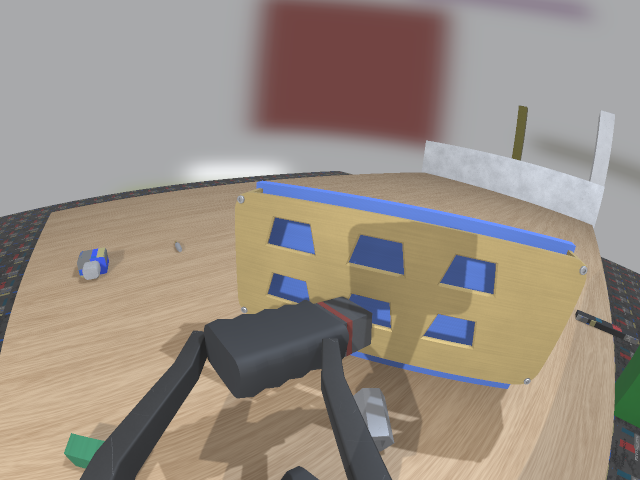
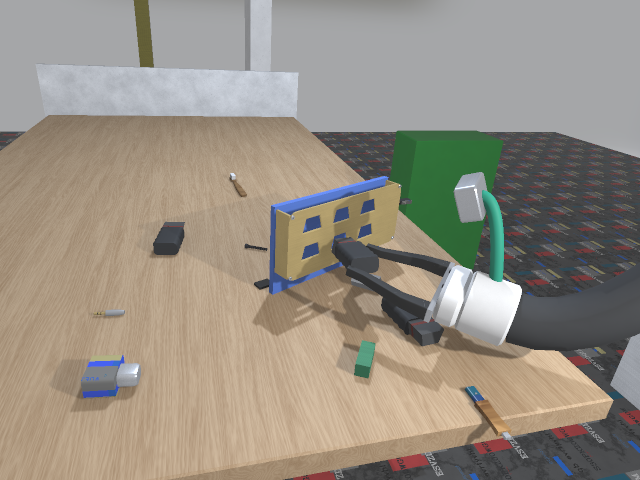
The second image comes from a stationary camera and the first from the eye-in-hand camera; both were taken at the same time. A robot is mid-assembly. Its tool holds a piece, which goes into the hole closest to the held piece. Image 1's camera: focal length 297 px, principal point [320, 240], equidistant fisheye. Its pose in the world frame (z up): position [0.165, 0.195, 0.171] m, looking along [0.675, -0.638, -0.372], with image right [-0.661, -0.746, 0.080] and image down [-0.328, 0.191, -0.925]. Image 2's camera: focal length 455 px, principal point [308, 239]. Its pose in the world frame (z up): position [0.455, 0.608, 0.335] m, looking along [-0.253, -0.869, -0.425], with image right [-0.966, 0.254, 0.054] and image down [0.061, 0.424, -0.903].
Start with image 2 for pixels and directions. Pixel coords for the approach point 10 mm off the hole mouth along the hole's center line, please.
[345, 243]
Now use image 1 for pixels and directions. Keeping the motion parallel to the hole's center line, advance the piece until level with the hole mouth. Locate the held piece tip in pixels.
[358, 309]
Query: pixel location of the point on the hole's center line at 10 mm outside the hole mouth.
[363, 320]
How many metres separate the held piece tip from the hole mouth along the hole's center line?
0.0099 m
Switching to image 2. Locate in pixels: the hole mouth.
[340, 240]
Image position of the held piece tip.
[342, 243]
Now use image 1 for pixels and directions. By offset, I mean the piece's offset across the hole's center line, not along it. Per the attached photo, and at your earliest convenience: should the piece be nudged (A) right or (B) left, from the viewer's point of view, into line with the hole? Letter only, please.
A
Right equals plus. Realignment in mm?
5.8 mm
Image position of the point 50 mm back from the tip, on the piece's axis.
[286, 340]
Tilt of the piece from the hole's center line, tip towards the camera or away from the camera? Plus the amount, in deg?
Away, 3°
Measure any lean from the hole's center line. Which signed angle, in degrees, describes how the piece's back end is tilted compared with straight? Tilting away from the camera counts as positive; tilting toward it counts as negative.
-3°
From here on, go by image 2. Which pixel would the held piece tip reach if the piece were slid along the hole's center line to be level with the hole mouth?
[337, 241]
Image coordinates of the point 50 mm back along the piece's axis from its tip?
[354, 255]
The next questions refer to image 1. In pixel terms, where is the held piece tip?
[354, 317]
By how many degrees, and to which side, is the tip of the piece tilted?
29° to the right
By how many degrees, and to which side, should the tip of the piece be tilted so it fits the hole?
29° to the left
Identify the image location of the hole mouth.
[367, 311]
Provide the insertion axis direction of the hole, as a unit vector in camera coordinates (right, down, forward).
[0.36, -0.32, 0.88]
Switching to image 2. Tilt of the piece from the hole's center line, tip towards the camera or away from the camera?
Away
